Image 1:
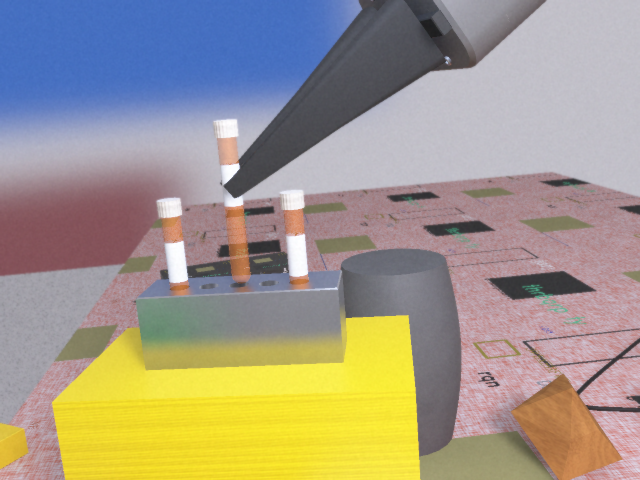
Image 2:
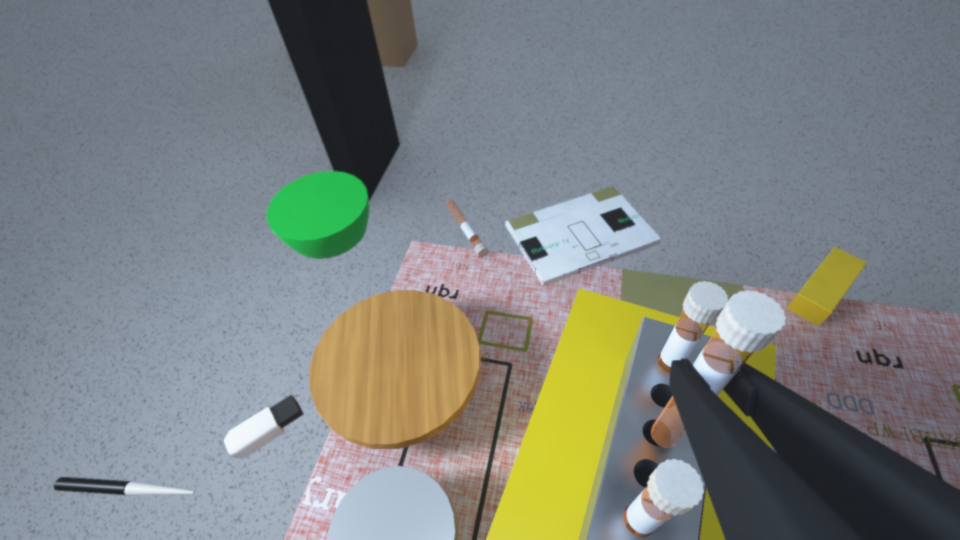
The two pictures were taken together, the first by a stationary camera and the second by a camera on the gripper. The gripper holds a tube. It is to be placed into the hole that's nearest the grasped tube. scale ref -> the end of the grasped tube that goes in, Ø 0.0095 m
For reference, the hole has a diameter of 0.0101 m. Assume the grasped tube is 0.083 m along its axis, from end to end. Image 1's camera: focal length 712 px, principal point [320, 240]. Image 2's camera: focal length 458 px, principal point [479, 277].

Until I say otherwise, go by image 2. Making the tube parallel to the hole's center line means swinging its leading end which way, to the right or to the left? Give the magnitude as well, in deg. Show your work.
Leading end at [661, 438]
50 mm back along its center line: [707, 377]
If it were straight, that would be at [707, 377]
The difference has a component of 0.0 px to the left
At about 3.64 px/mm, that's 0.0 / 3.64 = 0.0 mm
Its back end leans asin(0.0 / 50) = 0° that way
Final answer: 0°

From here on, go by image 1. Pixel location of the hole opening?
[238, 284]

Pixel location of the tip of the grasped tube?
[242, 283]

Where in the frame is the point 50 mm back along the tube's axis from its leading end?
[231, 187]

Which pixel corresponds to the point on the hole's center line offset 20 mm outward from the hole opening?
[234, 246]

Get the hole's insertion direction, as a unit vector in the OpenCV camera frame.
[0.08, 0.97, 0.22]

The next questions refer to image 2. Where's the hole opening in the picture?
[656, 432]

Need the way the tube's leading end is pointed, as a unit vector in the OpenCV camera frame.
[0.06, 0.62, 0.78]

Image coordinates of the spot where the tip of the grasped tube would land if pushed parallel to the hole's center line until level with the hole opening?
[661, 438]

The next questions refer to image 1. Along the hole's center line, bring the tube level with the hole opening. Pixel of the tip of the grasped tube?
[242, 283]
